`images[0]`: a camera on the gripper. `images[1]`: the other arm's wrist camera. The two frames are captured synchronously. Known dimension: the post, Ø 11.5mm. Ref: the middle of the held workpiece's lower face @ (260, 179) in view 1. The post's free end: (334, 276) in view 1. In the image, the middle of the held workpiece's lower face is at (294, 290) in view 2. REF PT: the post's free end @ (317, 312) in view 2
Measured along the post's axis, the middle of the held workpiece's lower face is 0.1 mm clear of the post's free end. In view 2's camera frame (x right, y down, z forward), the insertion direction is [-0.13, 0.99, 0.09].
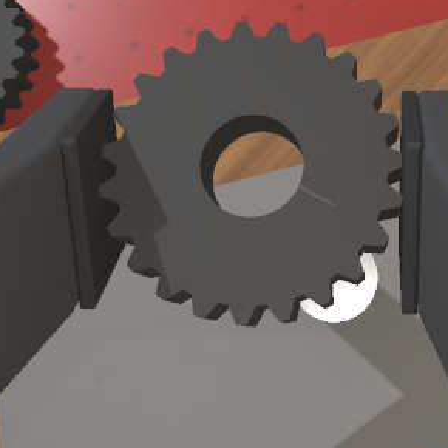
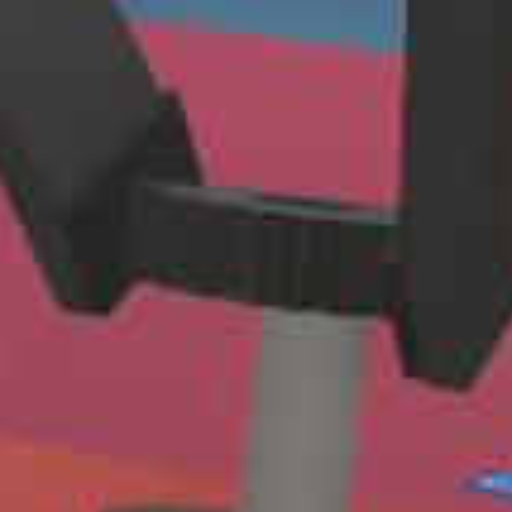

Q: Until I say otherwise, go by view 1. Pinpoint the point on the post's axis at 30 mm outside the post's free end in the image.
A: (322, 254)
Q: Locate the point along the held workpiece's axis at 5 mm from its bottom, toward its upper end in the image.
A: (256, 172)
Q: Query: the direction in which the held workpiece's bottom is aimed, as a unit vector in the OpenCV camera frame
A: [0.03, 0.30, 0.95]
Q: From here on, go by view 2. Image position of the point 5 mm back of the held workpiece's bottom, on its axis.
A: (299, 247)
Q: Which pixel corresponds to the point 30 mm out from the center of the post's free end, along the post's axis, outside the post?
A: (353, 27)
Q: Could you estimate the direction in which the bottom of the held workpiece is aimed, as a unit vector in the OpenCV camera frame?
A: [-0.13, 0.99, 0.09]
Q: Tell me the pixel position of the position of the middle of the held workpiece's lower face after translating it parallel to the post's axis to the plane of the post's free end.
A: (294, 292)
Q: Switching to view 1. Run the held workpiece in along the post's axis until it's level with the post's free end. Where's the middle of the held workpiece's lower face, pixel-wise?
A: (260, 179)
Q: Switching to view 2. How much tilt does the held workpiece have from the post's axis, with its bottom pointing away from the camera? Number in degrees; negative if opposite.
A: 0
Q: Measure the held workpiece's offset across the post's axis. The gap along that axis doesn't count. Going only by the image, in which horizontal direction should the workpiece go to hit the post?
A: Rightward
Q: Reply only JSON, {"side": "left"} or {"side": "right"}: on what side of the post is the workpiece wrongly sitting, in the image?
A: {"side": "left"}
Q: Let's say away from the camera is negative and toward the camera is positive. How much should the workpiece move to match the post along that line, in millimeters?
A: +16 mm
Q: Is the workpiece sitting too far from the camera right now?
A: Yes
